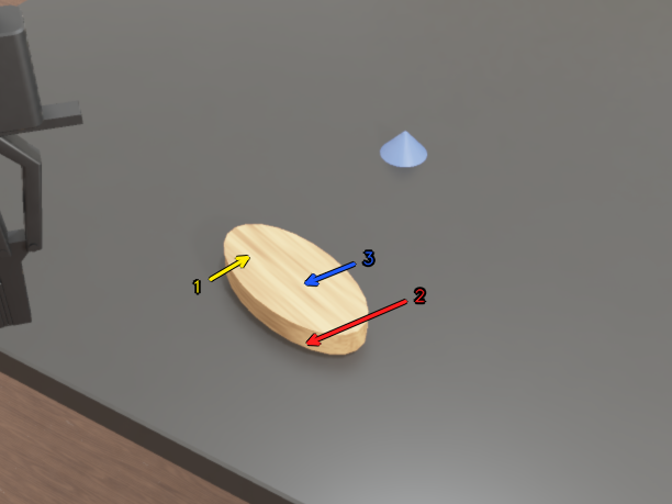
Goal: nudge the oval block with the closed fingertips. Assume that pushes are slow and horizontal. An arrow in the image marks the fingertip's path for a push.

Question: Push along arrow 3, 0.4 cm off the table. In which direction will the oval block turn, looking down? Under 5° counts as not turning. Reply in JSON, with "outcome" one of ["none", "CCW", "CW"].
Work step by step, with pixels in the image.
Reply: The push goes from (353, 264) to (307, 283).
In the image, it goes mostly left.
The center of mass is at (293, 286). Projected to the push's height, it's at (293, 291).
The push's line passes through the center of mass.
Pushing left, through the center of mass, slides it with almost no turn.
Answer: {"outcome": "none"}
